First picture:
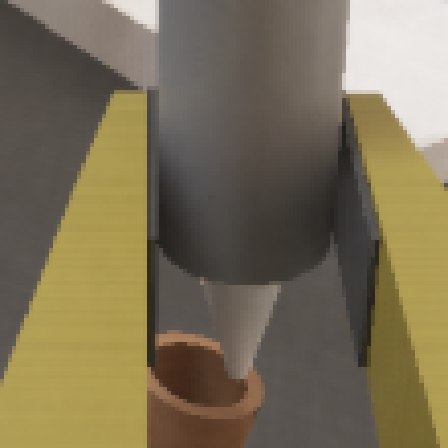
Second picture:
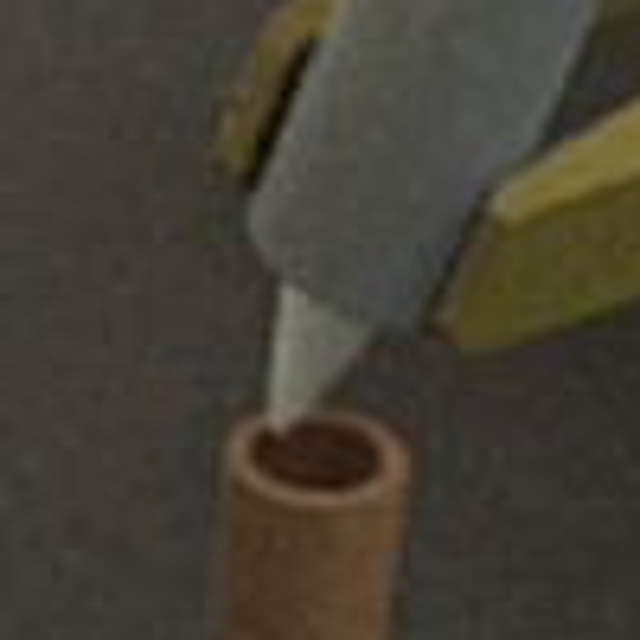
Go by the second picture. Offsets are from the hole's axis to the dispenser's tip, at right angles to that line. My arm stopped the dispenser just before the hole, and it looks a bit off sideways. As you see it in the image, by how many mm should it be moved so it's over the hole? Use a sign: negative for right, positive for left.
-3.7 mm
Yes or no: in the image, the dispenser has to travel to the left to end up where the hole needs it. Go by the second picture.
No
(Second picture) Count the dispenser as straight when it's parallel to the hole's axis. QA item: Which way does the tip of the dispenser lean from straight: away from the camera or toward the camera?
The tip leans 6° away from the camera.
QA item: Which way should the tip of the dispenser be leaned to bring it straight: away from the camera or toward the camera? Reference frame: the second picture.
The tip should be leaned 6° toward the camera.
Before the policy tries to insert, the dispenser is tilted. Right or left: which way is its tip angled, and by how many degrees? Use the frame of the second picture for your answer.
Left, 15 degrees
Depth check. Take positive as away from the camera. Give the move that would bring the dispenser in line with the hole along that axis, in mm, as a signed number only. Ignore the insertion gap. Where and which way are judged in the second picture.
-2.5
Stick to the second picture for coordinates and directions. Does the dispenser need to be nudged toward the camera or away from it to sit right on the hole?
Toward it
